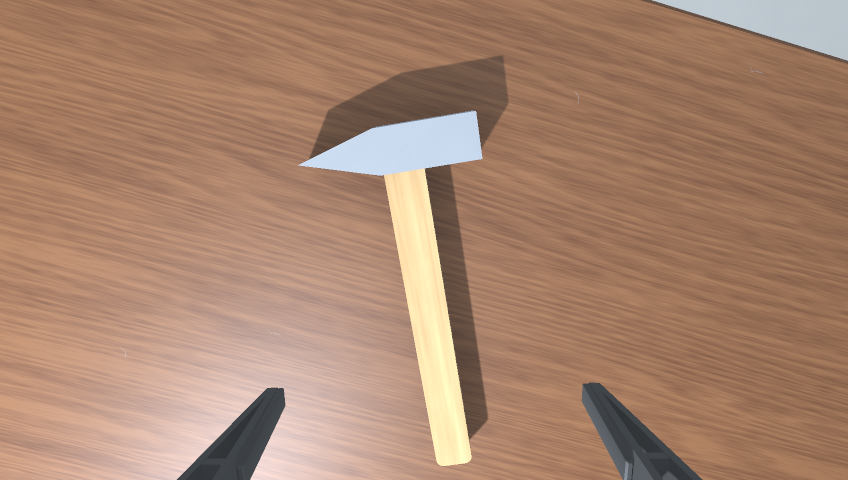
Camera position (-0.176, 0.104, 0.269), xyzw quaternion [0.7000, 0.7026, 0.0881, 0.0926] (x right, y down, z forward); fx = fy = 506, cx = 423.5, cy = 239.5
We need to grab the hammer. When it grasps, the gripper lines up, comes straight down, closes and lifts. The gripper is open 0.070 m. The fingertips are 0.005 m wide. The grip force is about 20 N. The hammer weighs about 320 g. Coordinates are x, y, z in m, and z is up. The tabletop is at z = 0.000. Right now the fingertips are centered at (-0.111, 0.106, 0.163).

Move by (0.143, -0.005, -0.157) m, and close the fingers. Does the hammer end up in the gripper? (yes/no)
no

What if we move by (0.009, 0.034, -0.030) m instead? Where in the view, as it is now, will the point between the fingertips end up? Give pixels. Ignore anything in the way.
(546, 366)

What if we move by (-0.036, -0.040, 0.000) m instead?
(250, 245)

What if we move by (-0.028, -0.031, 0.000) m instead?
(292, 280)

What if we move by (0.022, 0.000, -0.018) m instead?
(431, 428)

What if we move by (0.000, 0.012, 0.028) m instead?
(499, 477)

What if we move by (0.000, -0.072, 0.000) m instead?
(127, 392)

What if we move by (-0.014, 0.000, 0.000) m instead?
(433, 341)
